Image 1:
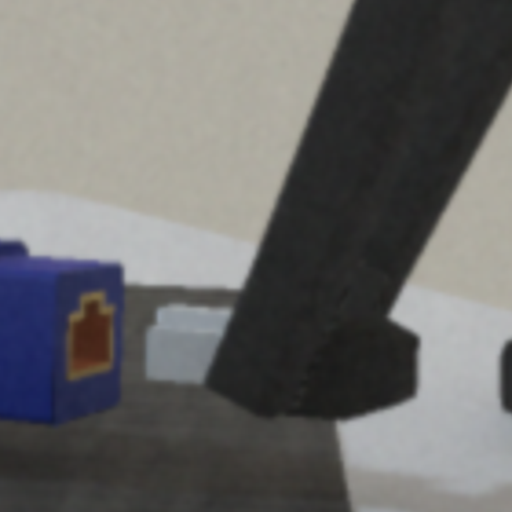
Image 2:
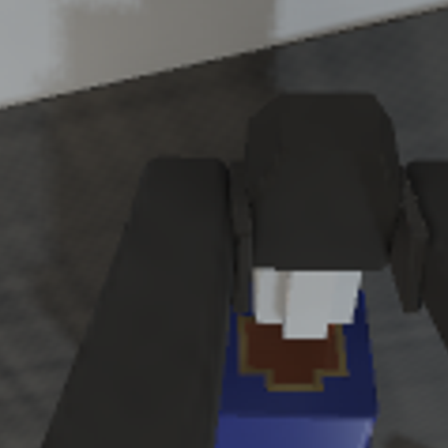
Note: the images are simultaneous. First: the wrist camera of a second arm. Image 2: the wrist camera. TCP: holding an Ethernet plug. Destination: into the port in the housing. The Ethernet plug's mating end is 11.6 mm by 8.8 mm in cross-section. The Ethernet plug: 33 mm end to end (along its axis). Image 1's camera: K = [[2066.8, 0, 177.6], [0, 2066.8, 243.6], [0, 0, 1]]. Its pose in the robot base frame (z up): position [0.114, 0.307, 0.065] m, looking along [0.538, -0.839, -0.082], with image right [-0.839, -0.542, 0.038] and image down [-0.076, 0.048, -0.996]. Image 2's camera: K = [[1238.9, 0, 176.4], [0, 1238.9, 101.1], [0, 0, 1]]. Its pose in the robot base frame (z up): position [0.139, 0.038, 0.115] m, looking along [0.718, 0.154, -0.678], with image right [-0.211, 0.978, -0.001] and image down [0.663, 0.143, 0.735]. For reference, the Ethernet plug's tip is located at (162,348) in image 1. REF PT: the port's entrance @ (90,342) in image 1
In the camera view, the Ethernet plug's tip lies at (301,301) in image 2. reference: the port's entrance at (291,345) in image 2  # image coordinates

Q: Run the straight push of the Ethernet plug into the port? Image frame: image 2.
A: Yes. It's lined up and straight, so push it straight in.
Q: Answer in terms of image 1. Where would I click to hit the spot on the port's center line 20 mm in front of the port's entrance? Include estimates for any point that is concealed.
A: (229,355)
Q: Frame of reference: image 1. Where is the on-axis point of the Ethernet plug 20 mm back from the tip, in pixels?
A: (306,360)
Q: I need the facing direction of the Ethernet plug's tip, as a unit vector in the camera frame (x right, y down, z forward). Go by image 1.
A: [-0.93, -0.06, 0.36]
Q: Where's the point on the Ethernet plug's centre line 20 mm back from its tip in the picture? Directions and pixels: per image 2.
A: (317,201)
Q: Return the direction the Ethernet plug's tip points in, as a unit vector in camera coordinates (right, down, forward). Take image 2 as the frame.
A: [-0.01, 0.68, 0.74]
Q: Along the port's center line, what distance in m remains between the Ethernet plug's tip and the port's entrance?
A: 0.0105 m
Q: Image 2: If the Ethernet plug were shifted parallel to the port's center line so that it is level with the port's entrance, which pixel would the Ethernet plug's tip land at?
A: (291,346)
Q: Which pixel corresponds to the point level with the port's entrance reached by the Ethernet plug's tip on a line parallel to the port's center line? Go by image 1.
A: (91,341)
